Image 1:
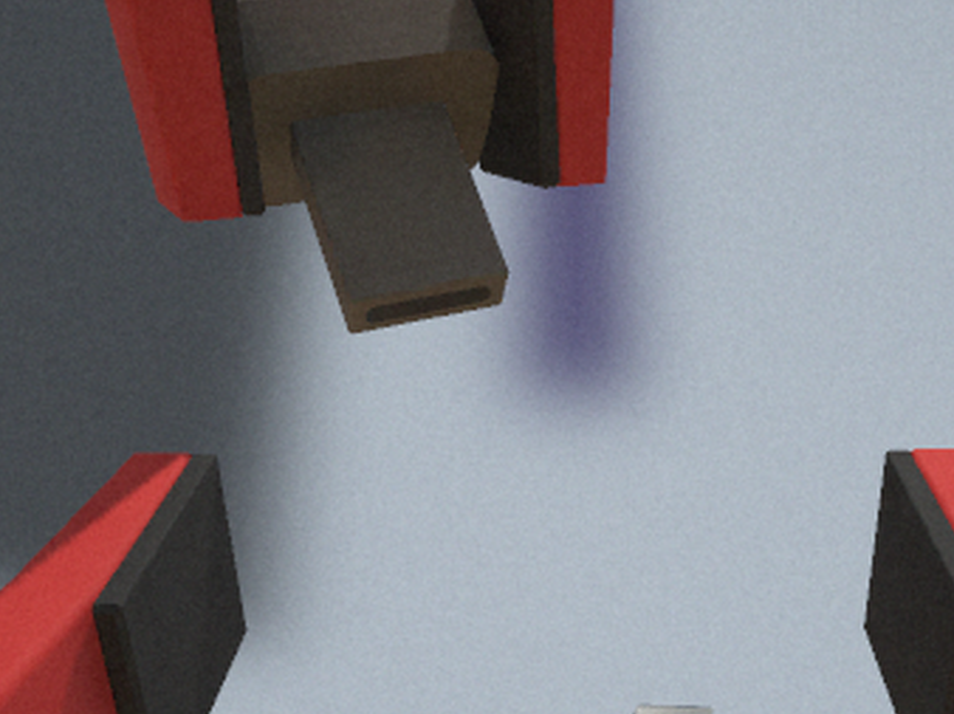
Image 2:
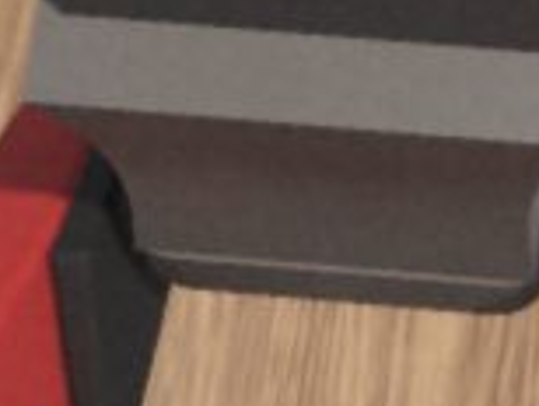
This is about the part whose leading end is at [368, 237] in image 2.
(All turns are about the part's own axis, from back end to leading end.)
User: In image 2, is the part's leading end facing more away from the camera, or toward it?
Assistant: Away
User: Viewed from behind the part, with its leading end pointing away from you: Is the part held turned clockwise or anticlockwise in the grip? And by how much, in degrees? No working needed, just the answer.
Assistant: 5° clockwise
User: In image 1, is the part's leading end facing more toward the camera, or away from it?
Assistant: Toward
